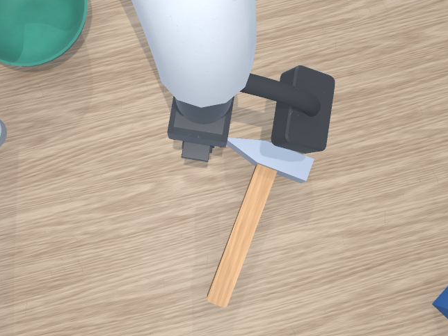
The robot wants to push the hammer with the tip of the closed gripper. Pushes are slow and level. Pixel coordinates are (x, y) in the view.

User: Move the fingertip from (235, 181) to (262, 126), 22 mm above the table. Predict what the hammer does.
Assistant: It slides, and turns clockwise by about 45° (seen from above).

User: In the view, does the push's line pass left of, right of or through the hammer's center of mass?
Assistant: Left of it

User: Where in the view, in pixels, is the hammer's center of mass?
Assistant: (270, 165)

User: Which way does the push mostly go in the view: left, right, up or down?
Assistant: up
